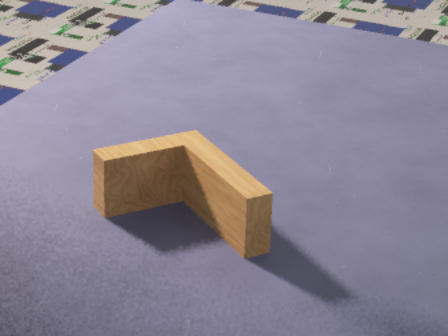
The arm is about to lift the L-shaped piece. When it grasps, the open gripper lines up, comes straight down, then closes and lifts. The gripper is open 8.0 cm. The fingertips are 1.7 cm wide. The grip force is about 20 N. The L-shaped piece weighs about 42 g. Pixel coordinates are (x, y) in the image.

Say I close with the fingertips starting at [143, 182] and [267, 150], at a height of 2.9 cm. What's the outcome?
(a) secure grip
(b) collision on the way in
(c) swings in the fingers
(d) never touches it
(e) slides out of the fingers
a
